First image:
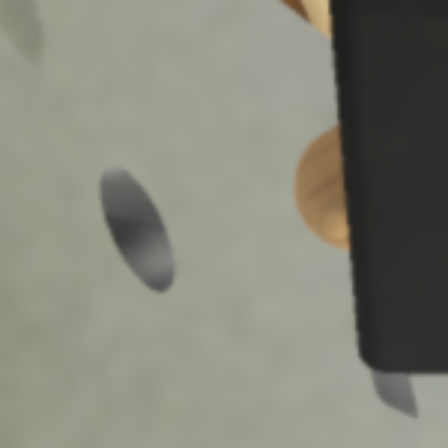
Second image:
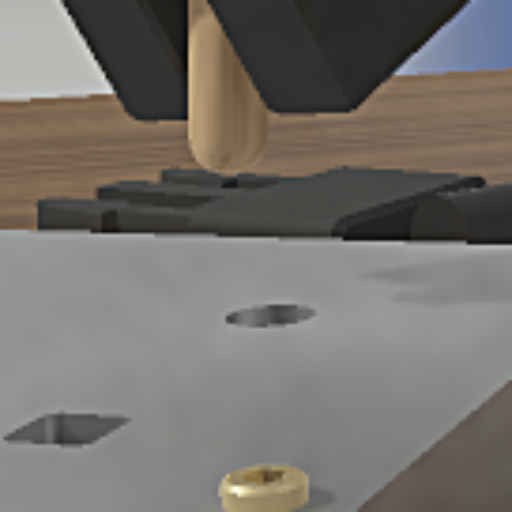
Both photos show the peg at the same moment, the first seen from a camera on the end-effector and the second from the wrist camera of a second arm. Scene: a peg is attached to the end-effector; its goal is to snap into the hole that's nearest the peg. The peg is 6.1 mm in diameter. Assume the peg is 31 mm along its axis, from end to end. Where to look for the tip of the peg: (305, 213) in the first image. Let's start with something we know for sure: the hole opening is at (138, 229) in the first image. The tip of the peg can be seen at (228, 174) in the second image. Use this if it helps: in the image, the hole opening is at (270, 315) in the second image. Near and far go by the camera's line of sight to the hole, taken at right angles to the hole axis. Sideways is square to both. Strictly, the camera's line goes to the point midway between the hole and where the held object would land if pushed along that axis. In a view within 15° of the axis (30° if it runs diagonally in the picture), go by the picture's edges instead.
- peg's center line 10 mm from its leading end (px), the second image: (228, 44)
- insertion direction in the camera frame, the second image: [0.03, 0.99, 0.14]
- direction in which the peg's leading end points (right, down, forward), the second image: [-0.01, 1.00, 0.06]
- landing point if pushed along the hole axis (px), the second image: (236, 306)
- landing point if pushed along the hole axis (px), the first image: (131, 288)
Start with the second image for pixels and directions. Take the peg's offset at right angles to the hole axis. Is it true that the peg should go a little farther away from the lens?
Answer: No
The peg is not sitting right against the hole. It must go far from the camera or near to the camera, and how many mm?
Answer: Near to the camera, by 4 mm.
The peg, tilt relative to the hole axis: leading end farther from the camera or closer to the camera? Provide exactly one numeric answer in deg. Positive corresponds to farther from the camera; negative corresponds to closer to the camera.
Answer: -4
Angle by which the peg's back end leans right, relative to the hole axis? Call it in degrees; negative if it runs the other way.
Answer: 3
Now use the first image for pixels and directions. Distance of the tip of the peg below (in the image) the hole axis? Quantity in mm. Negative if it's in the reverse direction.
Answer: 3
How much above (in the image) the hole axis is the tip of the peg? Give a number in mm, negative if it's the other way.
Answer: -3
